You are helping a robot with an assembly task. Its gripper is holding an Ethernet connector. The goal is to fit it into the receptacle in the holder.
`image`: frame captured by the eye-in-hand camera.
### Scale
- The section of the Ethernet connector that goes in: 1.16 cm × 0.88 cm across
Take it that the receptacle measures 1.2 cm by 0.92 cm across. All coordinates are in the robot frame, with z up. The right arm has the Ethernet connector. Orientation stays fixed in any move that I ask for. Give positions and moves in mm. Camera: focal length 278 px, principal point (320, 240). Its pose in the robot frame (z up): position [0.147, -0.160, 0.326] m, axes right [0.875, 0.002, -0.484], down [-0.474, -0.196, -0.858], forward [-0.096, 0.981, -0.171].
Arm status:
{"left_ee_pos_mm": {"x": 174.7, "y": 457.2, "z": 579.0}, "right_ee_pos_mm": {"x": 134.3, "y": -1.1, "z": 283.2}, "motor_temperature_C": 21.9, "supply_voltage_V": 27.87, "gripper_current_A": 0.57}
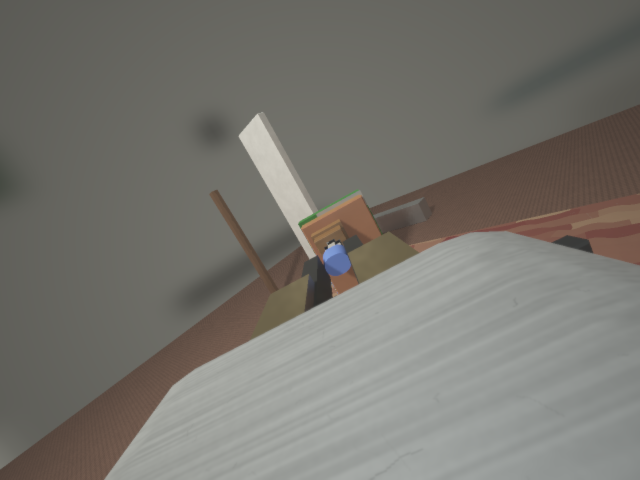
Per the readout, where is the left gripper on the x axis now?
174.7
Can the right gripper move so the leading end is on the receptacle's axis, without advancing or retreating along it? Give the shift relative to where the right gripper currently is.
{"x": 0.0, "y": 0.0, "z": -0.1}
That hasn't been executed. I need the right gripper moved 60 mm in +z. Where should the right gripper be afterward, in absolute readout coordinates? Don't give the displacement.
{"x": 134.3, "y": -1.1, "z": 343.2}
